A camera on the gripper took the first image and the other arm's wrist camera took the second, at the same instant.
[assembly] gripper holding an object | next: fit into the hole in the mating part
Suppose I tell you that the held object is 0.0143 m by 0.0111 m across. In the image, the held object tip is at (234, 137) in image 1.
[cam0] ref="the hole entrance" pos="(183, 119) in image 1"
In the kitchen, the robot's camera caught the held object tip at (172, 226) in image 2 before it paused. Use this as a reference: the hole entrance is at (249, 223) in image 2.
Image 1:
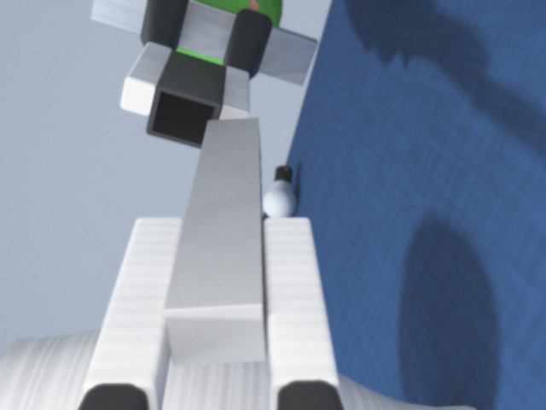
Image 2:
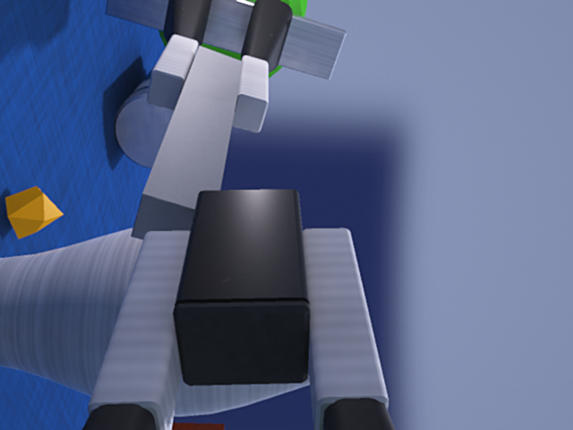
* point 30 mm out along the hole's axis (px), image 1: (170, 170)
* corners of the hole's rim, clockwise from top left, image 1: (160, 90), (216, 107), (205, 145), (151, 130)
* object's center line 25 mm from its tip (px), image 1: (231, 174)
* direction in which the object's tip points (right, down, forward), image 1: [-0.03, -0.48, 0.88]
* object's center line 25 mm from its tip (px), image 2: (190, 161)
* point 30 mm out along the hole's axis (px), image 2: (253, 155)
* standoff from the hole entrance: 1 mm
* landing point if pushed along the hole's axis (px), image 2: (172, 228)
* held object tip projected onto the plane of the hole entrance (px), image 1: (234, 136)

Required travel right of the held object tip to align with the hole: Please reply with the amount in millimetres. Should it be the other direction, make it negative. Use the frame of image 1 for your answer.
-15

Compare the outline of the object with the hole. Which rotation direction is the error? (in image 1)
Counterclockwise

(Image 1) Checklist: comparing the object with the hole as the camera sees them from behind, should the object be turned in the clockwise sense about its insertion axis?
Yes

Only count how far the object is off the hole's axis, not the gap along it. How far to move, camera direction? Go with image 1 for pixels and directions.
3 mm toward the camera.

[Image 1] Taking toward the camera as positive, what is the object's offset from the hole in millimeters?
-3 mm

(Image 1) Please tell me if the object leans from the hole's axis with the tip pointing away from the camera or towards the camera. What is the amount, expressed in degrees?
4° away

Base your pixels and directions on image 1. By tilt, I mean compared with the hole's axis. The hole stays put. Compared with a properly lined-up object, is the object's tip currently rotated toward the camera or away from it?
The tip is rotated 4° away from the camera.

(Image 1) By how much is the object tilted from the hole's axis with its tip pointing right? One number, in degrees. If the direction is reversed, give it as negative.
+1

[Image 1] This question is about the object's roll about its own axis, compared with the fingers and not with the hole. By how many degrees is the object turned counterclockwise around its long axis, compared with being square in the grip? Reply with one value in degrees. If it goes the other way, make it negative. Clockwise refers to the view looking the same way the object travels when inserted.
+4

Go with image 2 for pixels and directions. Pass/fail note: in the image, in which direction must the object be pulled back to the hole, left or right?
Right

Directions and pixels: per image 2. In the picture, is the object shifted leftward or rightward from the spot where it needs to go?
It's shifted leftward.
